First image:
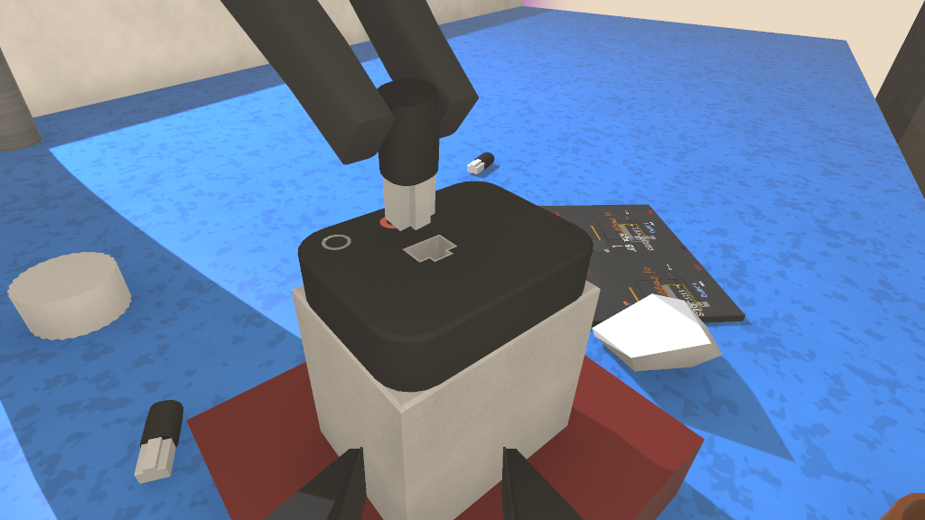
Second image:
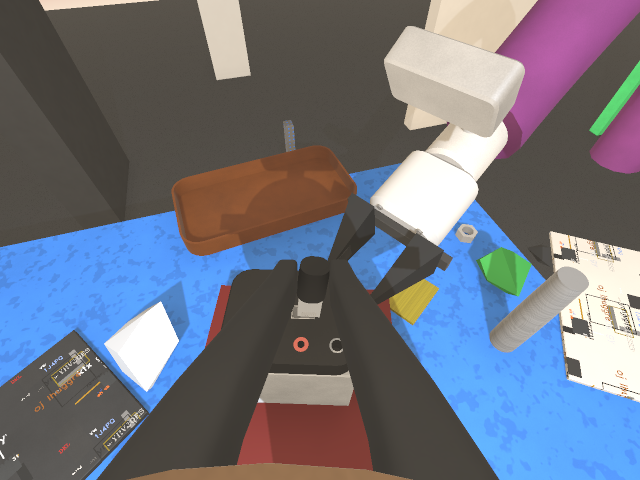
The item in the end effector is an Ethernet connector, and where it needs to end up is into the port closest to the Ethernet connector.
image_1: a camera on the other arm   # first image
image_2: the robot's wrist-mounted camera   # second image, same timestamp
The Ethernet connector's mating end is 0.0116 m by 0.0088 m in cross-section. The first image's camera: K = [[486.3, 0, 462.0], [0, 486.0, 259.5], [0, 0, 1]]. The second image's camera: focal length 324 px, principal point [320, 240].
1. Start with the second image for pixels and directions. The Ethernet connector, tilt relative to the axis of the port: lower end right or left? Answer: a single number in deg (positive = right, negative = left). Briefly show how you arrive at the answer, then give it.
Lower end at [308, 311]
30 mm back along its center line: [314, 273]
If it were straight, that would be at [306, 281]
The difference has a component of 8.1 px right
At about 2.17 px/mm, that's 8.1 / 2.17 = 3.7 mm
Its upper end leans asin(3.7 / 30) = 7° that way, so its lower end points left
Answer: -7

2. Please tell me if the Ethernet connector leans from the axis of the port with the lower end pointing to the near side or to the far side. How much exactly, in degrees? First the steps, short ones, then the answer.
Lower end at [308, 311]
30 mm back along its center line: [314, 273]
If it were straight, that would be at [306, 281]
The difference has a component of 8.3 px to the far side
At about 1.85 px/mm, that's 8.3 / 1.85 = 4.5 mm
Its upper end leans asin(4.5 / 30) = 9° that way, so its lower end points to the near side
Answer: 9° to the near side

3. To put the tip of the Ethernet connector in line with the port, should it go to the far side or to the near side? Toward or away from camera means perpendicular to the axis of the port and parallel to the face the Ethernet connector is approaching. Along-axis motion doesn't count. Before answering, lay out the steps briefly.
The second image: lower end at [308, 311], port at [303, 312]
The first image: lower end at [410, 216], port at [430, 247]
Let g be the gap along the axis, d the offset away from the second image's camera, and s the offset to the right in the second image
s ≈ 2.9 mm
In the second image it looks 0.0 mm out along the axis: 0.44 g + 0.9 d - 0.02 s = 0.0
In the first image it looks 8.5 mm out along the axis: 0.84 g - 0.39 d - 0.38 s = 8.5
Solving: g = 9.3 mm, d = -4.5 mm
Answer: far side
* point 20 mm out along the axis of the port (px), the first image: [429, 182]
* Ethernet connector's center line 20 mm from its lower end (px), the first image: [409, 152]
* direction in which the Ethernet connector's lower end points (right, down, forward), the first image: [-0.06, 0.70, 0.71]
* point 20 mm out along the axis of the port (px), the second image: [301, 294]
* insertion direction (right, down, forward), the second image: [0.00, 0.63, 0.78]
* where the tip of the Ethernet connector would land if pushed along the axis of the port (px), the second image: [309, 319]
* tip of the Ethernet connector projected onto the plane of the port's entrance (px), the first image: [411, 245]

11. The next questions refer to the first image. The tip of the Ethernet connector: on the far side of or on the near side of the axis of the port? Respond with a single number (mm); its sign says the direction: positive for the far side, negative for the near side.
+1.4

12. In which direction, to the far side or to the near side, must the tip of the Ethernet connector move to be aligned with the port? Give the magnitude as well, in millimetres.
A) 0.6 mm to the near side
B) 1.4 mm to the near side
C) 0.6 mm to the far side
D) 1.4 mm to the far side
B
